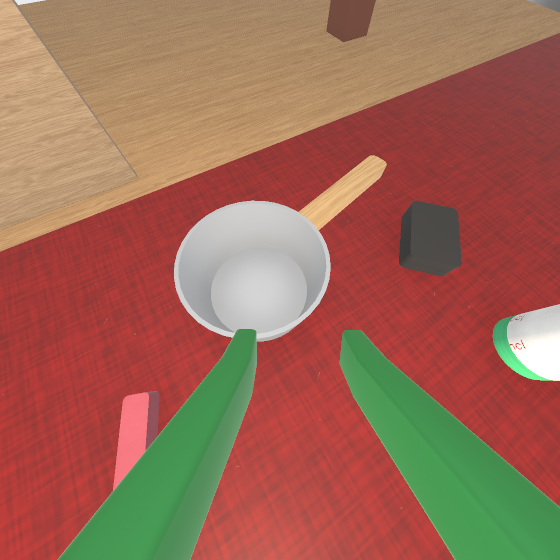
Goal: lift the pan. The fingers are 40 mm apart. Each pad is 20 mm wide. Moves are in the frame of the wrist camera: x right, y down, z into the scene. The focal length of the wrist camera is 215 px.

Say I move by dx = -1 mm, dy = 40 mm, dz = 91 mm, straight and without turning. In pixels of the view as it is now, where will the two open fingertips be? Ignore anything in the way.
(266, 360) and (311, 361)

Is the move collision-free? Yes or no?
Yes

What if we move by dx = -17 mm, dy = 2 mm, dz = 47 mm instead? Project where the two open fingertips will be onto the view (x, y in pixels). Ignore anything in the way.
(239, 329) and (296, 330)

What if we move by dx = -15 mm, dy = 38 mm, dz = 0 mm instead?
(225, 427) and (309, 427)

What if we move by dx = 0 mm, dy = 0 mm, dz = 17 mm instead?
(260, 338) and (332, 338)

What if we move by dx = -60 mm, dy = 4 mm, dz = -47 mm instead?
(2, 421) and (160, 422)
